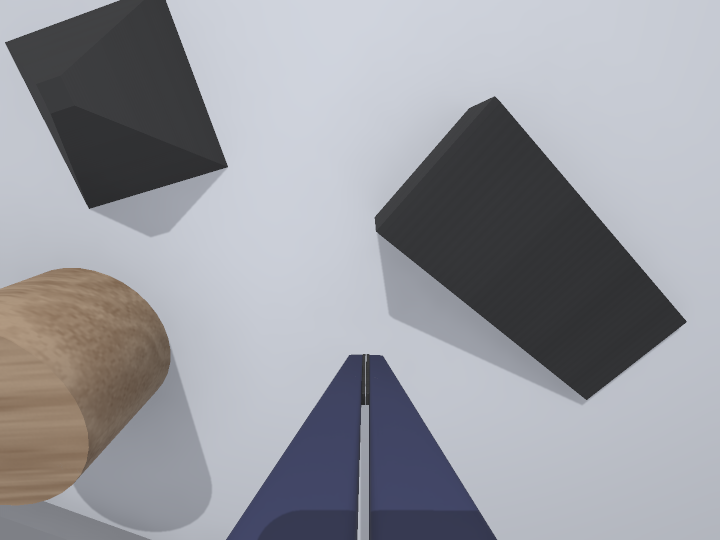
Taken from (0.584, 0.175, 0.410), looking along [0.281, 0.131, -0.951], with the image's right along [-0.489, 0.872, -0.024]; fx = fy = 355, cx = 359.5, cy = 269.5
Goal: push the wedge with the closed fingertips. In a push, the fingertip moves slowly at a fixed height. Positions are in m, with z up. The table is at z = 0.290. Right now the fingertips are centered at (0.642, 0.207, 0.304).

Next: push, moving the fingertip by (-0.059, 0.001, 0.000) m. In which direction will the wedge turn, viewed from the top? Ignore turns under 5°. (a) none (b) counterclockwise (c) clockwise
c
